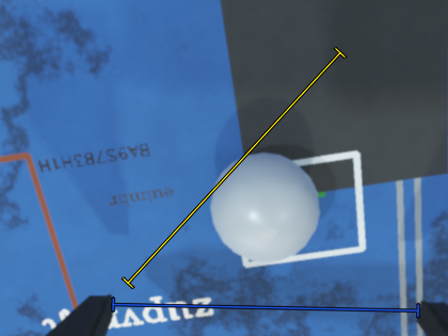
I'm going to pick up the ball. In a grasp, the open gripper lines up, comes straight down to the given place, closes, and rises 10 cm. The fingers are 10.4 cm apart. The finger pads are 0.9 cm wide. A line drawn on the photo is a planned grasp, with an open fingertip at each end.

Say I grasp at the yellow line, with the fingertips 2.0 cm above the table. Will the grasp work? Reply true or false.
false
